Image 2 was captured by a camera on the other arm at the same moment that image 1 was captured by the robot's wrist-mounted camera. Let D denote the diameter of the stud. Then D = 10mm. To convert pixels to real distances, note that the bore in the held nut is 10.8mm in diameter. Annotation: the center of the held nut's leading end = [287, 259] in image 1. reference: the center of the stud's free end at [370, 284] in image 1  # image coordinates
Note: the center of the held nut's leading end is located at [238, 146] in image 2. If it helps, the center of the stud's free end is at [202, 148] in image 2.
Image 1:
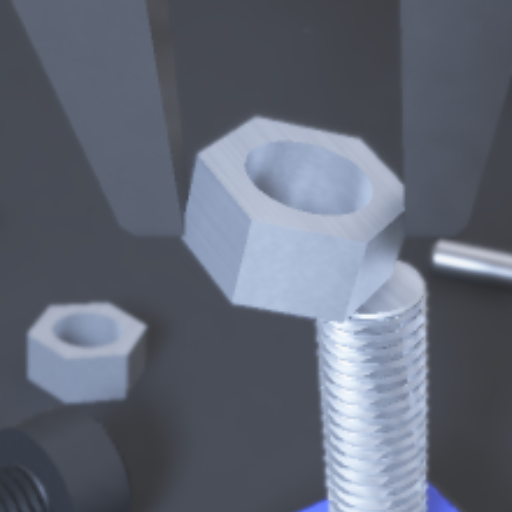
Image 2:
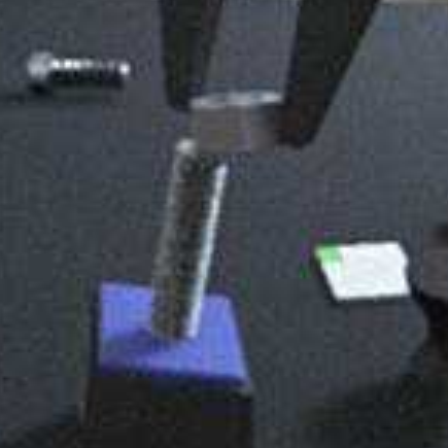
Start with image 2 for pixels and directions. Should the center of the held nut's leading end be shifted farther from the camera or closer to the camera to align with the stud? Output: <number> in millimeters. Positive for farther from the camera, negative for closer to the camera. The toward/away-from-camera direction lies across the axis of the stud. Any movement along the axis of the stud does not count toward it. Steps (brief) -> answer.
Image 2: leading end at [238, 146], stud at [202, 148]
Image 1: leading end at [287, 259], stud at [370, 284]
Let g be the gap along the axis, d the offset away from image 2's camera, and s the offset to the right in image 2
s ≈ 6.4 mm
In image 2 it looks 1.5 mm out along the axis: 0.95 g + 0.3 d - 0.01 s = 1.5
In image 1 it looks 2.4 mm out along the axis: 0.83 g - 0.51 d - 0.22 s = 2.4
Solving: g = 2.6 mm, d = -3.2 mm
Final answer: 3.2

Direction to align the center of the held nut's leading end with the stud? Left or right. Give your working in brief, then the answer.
Leading end at [238, 146], stud at [202, 148]
Gap along the axis ≈ 2.6 mm
Pushed straight on, it lands at [235, 159]
Its miss has a component of 34.6 px right
Scale that way ≈ 5.43 px/mm
Offset = 34.6 / 5.43 = 6.4 mm
Final answer: Left

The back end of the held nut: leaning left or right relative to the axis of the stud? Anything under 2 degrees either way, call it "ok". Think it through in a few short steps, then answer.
Leading end at [238, 146]
10 mm back along its center line: [234, 91]
If it were straight, that would be at [247, 93]
The difference has a component of 13.5 px left
At about 5.55 px/mm, that's 13.5 / 5.55 = 2.4 mm
Its back end leans asin(2.4 / 10) = 14° that way, so its leading end points right
Final answer: Left

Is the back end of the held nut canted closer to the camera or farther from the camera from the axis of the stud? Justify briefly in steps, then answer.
If it were straight, the held nut would be seen about 73° from end-on
It's seen about 81° from end-on
Its back end leans 81 - 73 = 8° farther from the camera, so its leading end points closer to the camera
Final answer: Farther
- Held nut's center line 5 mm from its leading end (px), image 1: [300, 211]
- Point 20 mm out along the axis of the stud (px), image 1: [362, 72]
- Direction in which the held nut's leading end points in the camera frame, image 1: [-0.28, 0.74, 0.61]
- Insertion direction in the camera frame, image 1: [0.00, 0.78, 0.62]
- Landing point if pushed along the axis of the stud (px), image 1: [289, 284]
